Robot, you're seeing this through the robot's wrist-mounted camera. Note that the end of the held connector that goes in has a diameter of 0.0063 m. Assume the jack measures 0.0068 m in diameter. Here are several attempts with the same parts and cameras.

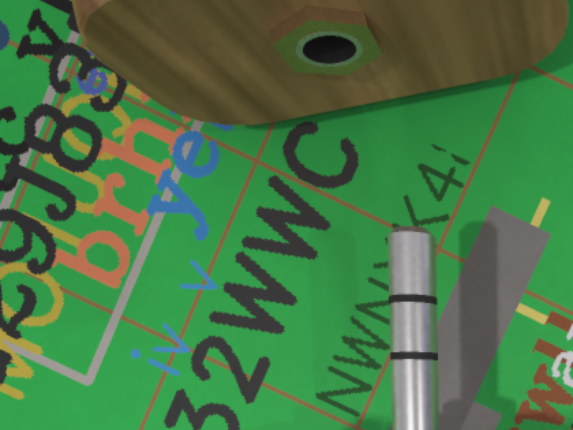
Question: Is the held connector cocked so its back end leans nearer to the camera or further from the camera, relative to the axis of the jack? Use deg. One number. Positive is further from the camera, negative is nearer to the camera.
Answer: 3.5
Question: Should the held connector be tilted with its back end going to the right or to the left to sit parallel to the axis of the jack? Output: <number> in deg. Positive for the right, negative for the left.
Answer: 10.2

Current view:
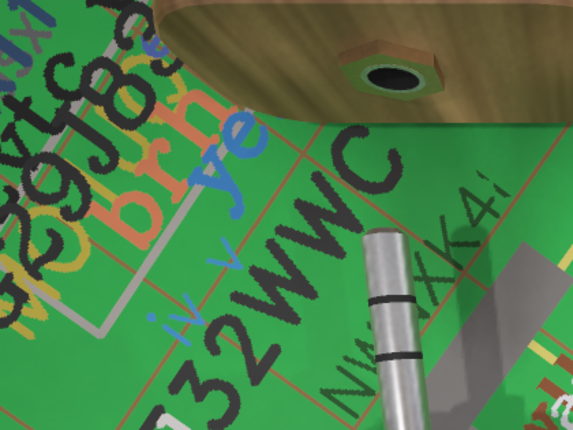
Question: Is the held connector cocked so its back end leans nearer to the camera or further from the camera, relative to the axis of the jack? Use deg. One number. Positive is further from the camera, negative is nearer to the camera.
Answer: -1.6
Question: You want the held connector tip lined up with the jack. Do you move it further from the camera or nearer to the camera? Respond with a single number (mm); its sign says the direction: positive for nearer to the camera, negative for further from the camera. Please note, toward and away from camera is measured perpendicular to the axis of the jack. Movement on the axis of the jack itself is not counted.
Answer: -1.3
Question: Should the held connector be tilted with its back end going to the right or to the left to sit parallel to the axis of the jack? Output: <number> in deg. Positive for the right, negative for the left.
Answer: -5.4
